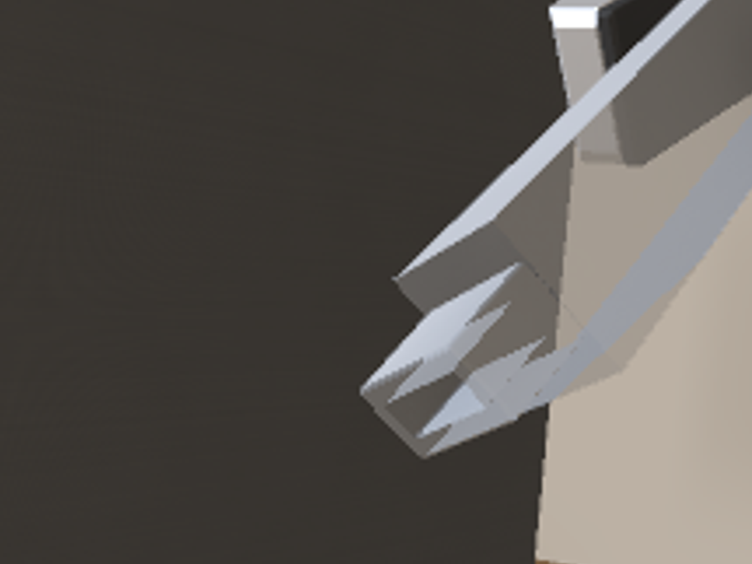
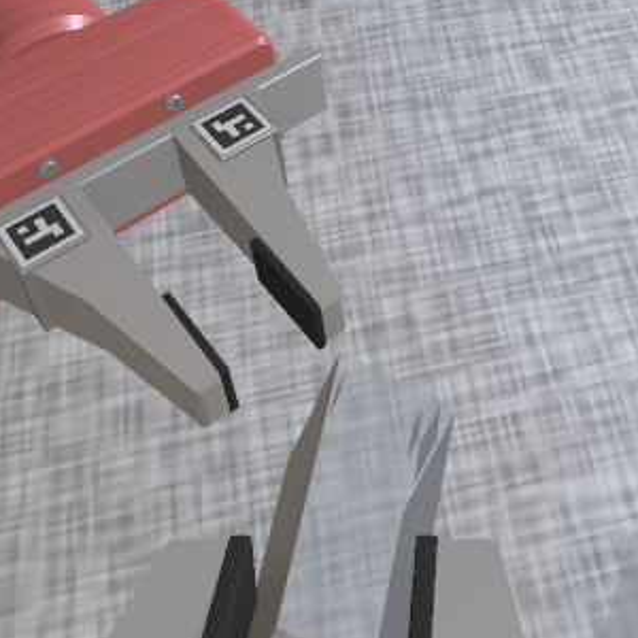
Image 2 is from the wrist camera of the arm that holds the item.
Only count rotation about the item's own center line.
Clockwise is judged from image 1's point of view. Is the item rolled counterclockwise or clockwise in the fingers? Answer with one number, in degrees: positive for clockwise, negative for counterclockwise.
-26.5

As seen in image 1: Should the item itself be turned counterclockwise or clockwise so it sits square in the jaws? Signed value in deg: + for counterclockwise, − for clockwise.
-26.5
